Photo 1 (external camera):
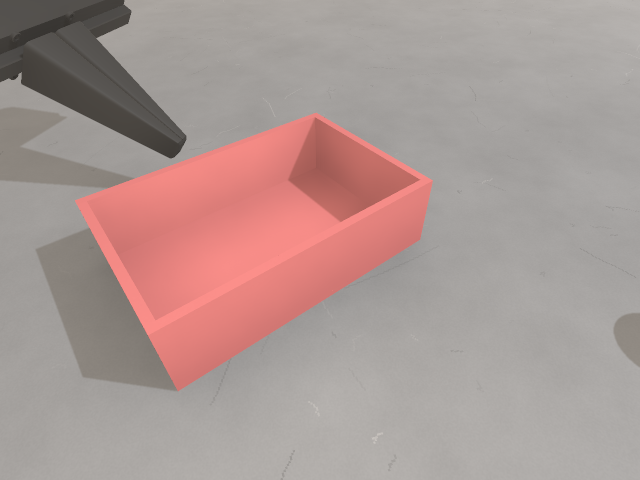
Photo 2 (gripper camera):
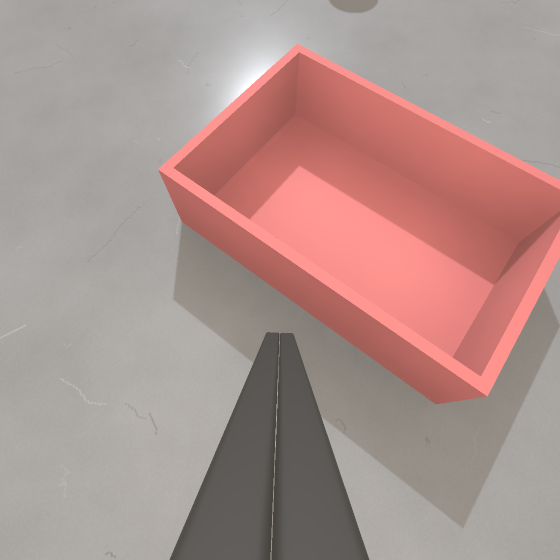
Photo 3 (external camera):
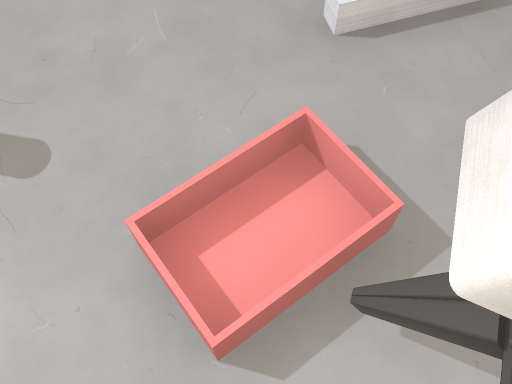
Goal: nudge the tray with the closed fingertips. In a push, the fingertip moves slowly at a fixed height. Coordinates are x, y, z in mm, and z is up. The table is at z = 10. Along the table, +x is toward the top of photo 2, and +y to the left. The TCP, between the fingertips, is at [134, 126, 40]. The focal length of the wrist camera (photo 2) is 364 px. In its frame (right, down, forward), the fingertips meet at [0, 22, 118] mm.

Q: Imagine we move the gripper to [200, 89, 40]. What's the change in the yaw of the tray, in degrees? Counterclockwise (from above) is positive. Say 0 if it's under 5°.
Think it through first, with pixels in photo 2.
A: The push goes from [279, 347] to [375, 180].
In photo 2, it goes mostly up.
The center of mass is at [358, 217]. Projected to the push's height, it's at [367, 193].
The push's line passes through the center of mass.
Pushing up, through the center of mass, slides it with almost no turn.
Answer: 0

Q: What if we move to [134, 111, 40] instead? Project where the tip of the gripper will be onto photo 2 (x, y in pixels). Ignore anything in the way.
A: [327, 347]

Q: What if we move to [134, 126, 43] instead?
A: [279, 345]

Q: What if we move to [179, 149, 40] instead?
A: [216, 225]

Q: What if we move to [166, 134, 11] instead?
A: [261, 287]
